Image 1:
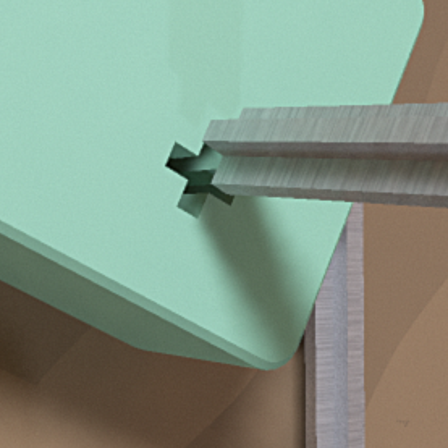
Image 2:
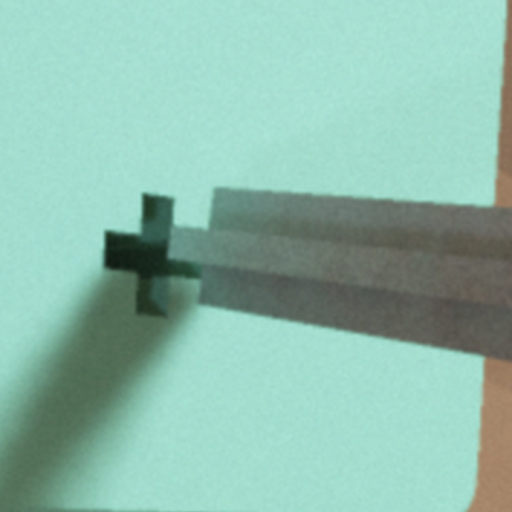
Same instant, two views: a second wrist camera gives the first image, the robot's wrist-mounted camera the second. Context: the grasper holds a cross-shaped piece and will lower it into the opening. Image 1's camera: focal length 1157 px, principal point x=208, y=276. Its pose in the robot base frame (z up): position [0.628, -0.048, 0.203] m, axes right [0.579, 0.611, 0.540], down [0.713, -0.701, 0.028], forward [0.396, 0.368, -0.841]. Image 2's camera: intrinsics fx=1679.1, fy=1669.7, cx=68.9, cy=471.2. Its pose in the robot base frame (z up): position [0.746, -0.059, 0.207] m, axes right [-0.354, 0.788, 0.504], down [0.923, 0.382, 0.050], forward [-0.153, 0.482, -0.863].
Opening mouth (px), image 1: x=203, y=174
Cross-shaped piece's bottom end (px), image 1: x=231, y=151
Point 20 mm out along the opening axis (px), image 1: x=276, y=168
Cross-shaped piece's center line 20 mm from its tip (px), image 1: x=322, y=152
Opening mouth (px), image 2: x=155, y=255
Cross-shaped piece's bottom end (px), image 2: x=215, y=247
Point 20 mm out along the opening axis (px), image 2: x=259, y=243
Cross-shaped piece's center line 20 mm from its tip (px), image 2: x=323, y=260
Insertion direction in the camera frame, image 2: [-0.50, -0.05, 0.86]
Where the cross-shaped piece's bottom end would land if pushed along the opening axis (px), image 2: x=179, y=251
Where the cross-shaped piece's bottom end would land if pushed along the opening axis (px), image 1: x=207, y=153
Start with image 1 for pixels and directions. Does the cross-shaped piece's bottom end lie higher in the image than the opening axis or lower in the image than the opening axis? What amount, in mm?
3 mm higher
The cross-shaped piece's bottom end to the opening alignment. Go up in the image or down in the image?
Down
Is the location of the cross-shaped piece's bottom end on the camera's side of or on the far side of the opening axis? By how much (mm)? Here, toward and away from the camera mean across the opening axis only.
1 mm to the far side
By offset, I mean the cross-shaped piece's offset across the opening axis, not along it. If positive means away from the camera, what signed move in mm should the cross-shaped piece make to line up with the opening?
-1 mm
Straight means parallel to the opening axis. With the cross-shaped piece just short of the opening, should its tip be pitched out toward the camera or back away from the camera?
Back away from the camera
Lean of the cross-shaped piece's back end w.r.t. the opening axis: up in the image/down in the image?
Down
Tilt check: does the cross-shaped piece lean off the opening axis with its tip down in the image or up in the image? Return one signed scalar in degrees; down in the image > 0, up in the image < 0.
-5
